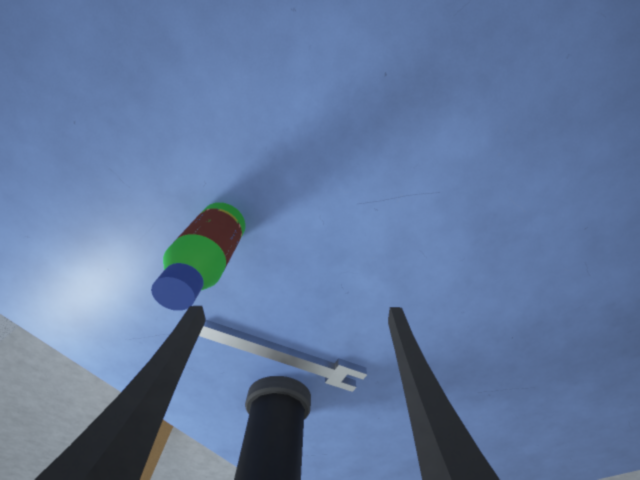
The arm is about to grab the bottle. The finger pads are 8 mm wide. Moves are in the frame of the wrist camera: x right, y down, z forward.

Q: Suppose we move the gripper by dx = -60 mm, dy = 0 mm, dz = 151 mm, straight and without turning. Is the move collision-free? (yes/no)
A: no

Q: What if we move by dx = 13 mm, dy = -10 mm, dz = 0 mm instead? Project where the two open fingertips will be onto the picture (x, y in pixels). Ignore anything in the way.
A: (239, 285) and (424, 285)

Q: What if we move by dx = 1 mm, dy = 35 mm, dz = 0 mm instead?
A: (207, 411) and (392, 413)

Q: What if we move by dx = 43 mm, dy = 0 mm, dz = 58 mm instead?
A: (324, 286) and (443, 287)

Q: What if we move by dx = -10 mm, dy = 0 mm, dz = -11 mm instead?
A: (158, 321) and (365, 322)

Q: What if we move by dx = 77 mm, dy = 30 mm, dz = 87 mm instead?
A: (374, 324) and (475, 325)

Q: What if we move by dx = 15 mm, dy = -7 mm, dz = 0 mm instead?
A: (247, 293) and (432, 294)

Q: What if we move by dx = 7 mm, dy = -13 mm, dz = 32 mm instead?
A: (247, 267) and (387, 267)
